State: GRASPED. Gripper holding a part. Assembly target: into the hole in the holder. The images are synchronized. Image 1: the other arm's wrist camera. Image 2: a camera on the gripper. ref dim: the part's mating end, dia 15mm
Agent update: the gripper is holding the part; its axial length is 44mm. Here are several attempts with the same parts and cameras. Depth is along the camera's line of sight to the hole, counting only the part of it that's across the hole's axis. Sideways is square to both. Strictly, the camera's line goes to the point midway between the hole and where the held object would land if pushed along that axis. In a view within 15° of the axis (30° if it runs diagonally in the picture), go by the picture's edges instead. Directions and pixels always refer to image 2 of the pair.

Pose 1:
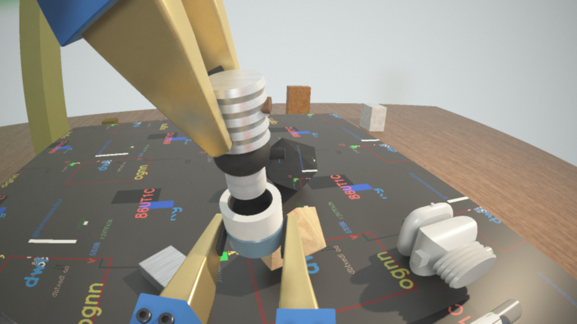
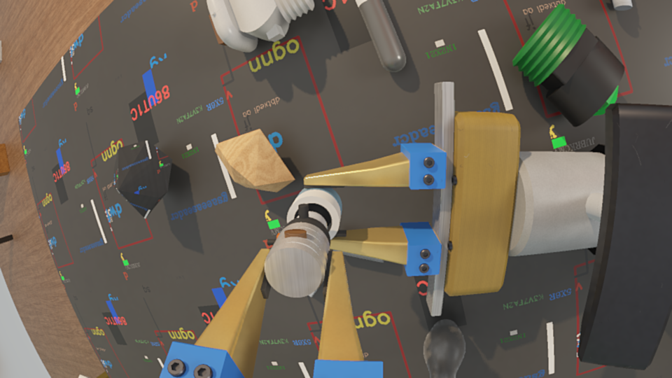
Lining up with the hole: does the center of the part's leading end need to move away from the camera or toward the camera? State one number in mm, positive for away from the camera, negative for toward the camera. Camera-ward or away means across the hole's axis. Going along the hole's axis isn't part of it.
0
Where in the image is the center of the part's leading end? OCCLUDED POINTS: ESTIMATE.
x=310, y=226
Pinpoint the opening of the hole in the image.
x=312, y=221
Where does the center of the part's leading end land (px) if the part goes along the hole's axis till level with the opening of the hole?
x=312, y=221
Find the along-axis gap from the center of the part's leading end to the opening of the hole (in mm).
6 mm

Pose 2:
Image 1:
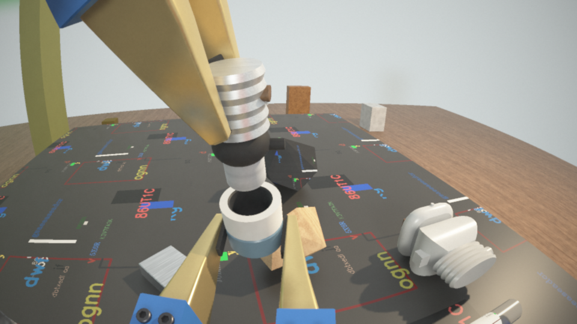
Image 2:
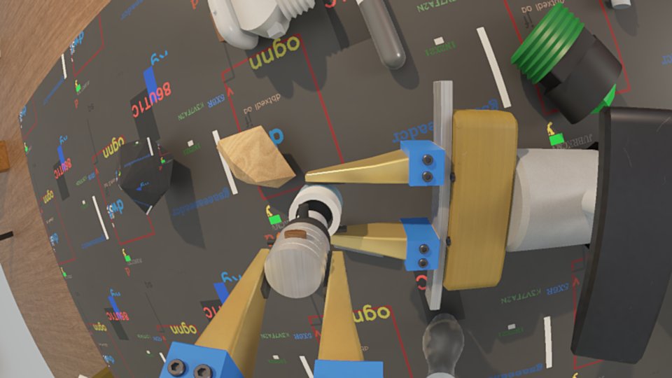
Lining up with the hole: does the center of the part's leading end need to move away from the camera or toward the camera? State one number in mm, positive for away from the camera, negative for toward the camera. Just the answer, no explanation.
0
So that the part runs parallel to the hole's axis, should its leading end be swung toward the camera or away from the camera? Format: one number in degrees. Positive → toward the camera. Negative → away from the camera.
0.0
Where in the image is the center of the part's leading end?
x=311, y=225
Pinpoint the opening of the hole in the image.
x=314, y=217
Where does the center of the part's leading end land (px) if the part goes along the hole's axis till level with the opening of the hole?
x=314, y=217
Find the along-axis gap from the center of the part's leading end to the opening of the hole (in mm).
11 mm

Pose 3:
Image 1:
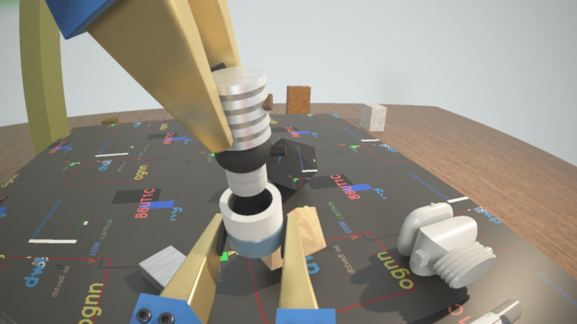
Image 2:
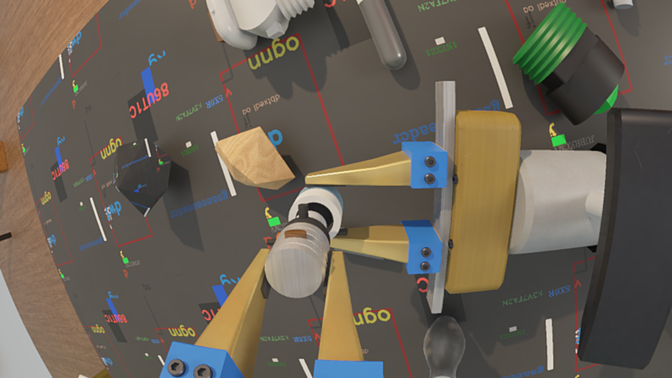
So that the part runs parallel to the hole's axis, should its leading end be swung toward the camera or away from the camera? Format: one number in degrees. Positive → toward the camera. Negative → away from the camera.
0.3
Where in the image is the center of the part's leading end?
x=310, y=225
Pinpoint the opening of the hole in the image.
x=314, y=220
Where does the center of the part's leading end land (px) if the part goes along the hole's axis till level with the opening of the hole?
x=312, y=220
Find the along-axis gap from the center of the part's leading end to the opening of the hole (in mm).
7 mm

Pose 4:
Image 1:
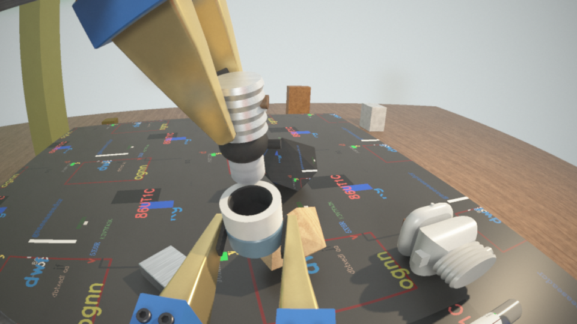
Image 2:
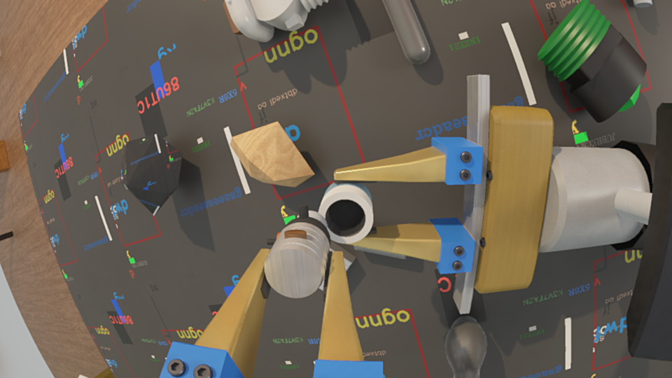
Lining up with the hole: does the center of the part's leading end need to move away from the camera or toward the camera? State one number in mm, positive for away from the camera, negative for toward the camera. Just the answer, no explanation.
-7
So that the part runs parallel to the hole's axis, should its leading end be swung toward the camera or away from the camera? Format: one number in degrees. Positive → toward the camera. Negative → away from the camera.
0.0
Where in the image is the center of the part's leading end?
x=311, y=225
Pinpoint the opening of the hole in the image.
x=345, y=218
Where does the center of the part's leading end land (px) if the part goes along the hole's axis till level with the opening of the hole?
x=311, y=225
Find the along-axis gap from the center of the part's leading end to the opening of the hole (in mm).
1 mm

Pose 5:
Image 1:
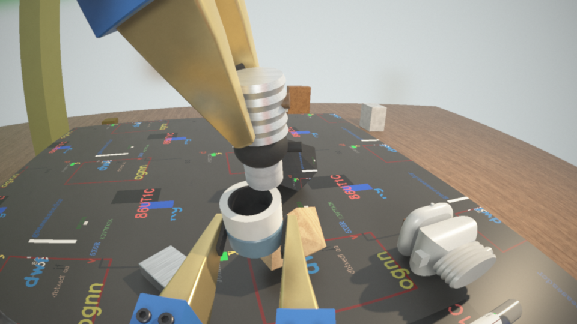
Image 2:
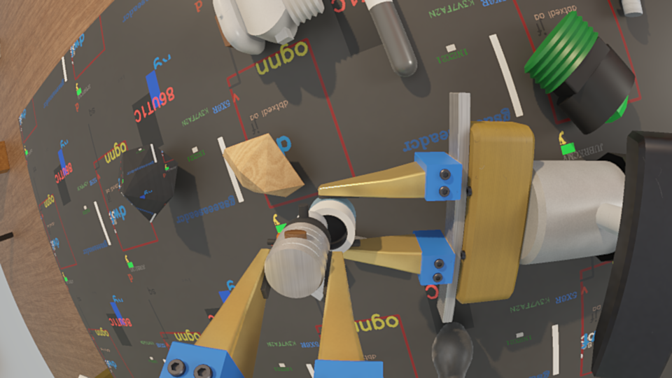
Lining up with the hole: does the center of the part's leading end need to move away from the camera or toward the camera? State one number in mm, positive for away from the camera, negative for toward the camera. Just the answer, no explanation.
3
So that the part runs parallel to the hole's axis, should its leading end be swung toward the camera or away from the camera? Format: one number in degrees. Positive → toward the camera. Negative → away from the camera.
0.0
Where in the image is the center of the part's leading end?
x=311, y=225
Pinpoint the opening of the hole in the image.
x=328, y=232
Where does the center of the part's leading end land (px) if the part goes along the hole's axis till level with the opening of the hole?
x=312, y=221
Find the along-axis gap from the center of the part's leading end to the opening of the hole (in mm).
5 mm
